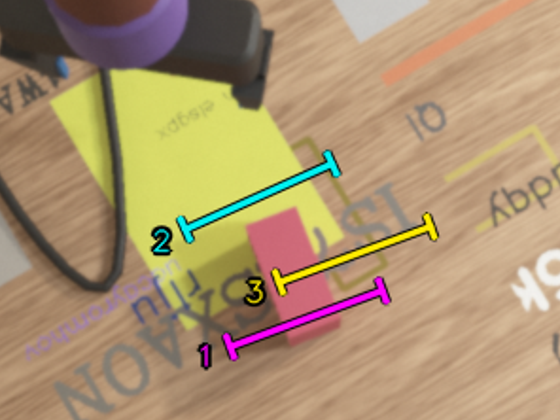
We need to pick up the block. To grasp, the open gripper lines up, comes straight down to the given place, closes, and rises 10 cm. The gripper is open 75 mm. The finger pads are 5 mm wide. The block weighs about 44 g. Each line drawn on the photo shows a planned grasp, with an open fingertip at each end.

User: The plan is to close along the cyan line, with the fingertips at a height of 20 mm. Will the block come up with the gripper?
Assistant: No.
